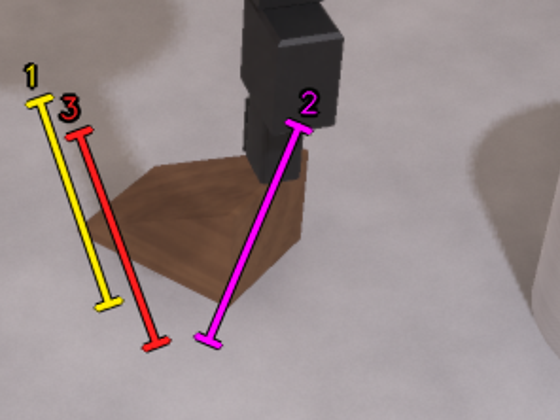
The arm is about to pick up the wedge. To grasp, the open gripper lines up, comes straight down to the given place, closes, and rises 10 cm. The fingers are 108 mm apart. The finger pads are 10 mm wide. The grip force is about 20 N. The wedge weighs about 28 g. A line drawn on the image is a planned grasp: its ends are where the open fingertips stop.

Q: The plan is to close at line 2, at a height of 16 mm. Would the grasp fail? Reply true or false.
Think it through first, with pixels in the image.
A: Open fingertips: [208, 340] and [298, 126]
Way in: clear.
The fingers overlap it by 19 mm from their tips.
Width at the pads: 43 mm
Once gripped, the pads press on it about 10° from head-on.
Weight: about 28 g
Center of mass: [211, 216], 17 mm horizontally from the middle of where it's gripped
The pads can hold that.
Answer: false
